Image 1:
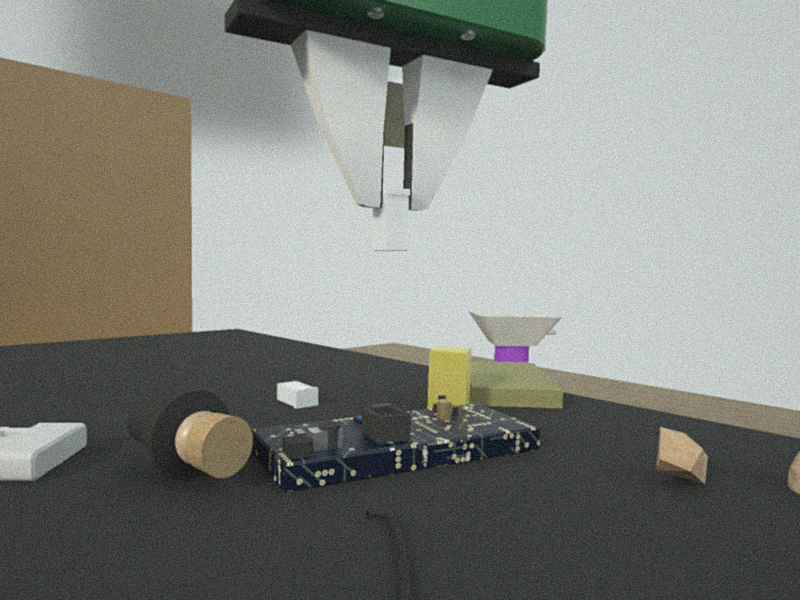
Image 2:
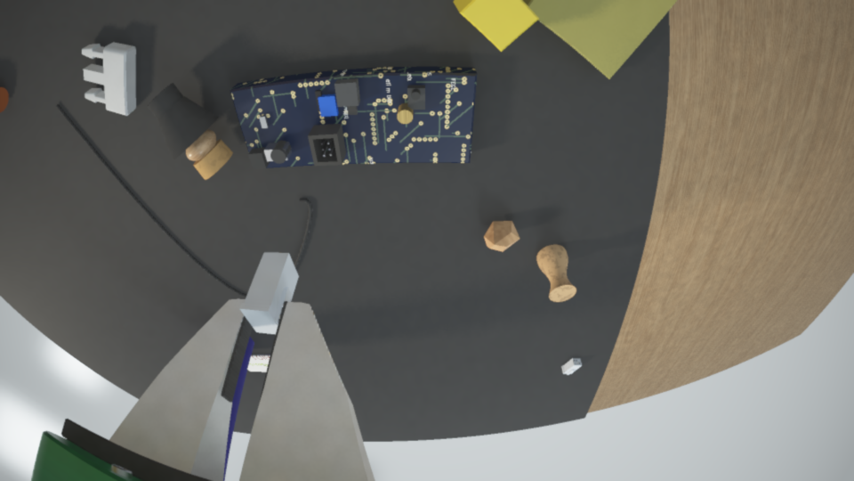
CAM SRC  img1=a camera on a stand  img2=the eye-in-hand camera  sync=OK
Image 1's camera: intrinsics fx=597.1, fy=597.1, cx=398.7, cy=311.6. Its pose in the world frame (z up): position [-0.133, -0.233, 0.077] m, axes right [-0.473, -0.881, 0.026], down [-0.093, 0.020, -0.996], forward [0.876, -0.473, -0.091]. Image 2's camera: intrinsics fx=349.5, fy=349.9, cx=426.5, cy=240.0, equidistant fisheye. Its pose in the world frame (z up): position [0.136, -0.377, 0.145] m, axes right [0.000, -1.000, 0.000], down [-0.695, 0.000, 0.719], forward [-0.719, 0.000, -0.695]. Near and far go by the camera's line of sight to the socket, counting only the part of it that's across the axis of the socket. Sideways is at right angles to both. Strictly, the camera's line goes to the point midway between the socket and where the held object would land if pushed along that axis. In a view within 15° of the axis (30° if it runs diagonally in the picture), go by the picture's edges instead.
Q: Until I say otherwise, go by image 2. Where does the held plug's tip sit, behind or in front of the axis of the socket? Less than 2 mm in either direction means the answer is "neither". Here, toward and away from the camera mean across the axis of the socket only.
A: Behind
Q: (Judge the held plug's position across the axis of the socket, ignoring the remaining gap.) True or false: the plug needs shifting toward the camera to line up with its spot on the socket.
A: True
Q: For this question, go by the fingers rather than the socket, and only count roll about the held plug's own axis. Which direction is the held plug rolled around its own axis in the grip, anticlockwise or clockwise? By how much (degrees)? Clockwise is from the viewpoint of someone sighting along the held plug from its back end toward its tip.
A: 0 deg
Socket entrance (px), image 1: (386, 410)
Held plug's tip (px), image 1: (390, 250)
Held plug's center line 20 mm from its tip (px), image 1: (390, 194)
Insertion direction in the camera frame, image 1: [-0.03, 1.00, 0.09]
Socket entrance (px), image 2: (325, 150)
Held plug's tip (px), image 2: (281, 263)
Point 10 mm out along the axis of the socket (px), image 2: (319, 163)
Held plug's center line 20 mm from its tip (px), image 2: (263, 318)
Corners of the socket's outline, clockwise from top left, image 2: (312, 139), (333, 138), (337, 161), (317, 162)
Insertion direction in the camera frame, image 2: [0.00, -0.72, 0.69]
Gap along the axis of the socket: 59 mm
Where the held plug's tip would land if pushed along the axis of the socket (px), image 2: (322, 158)
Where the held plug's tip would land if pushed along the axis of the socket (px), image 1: (386, 414)
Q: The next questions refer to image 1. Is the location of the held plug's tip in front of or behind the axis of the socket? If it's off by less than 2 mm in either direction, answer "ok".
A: In front
